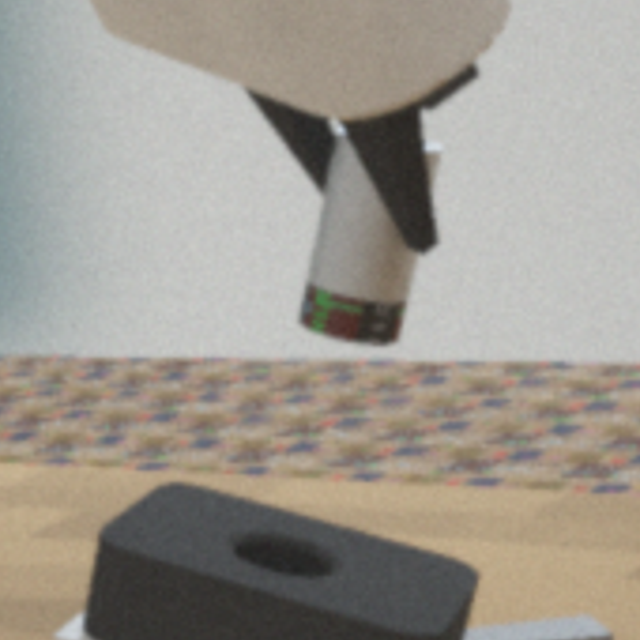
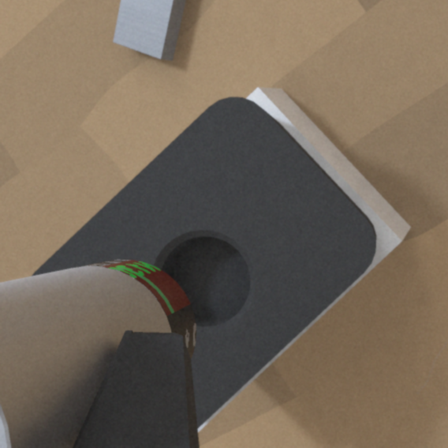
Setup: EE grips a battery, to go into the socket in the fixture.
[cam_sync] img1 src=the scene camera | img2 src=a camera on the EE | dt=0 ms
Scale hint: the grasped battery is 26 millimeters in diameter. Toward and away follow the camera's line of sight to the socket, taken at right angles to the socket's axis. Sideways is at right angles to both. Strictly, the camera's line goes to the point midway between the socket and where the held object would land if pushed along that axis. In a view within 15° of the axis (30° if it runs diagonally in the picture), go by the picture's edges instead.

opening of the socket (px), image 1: (284, 554)
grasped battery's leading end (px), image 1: (348, 331)
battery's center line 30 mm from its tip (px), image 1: (373, 216)
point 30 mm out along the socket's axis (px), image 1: (306, 449)
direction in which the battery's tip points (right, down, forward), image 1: [-0.15, 0.94, 0.31]
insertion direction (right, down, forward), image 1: [-0.15, 0.94, 0.31]
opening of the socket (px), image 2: (203, 282)
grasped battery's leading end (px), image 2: (124, 331)
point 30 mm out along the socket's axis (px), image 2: (163, 299)
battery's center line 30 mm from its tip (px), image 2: (13, 386)
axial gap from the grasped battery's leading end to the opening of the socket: 64.4 mm
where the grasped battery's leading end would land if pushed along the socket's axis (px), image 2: (225, 281)
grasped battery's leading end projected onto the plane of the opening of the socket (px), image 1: (297, 563)

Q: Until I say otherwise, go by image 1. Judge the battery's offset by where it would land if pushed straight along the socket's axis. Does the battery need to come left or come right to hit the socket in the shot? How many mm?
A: Left, 4.0 mm

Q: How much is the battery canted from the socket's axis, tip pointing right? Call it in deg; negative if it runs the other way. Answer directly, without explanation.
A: 0

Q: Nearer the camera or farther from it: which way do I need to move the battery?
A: Farther from it.

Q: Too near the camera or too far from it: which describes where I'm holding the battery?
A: Too near the camera.

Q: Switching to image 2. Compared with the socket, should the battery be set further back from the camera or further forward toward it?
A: Further back

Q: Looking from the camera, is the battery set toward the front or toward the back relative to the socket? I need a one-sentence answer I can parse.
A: It is set toward the front.

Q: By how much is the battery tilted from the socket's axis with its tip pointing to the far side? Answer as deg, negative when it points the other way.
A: 0
